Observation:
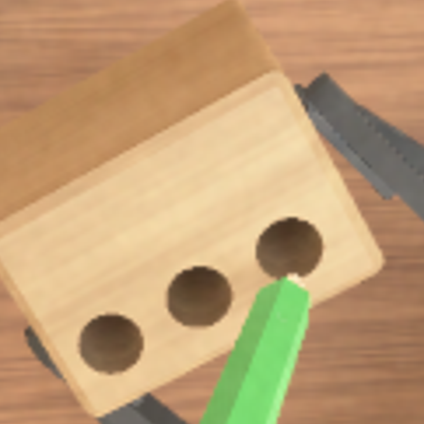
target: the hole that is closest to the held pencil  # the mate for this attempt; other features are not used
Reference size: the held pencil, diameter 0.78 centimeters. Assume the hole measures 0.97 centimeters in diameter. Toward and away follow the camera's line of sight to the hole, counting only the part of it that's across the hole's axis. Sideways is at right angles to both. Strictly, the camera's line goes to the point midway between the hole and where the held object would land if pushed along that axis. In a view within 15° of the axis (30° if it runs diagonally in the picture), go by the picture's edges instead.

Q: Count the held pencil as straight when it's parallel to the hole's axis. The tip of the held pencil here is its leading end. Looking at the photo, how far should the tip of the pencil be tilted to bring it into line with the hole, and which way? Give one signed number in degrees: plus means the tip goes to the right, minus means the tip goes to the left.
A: -12°

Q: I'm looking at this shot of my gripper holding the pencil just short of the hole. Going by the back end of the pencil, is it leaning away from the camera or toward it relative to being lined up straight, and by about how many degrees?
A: Toward the camera, 10°

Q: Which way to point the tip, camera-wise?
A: Toward the camera.

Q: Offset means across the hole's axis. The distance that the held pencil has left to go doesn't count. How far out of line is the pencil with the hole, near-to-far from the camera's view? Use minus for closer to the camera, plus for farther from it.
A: +3 mm
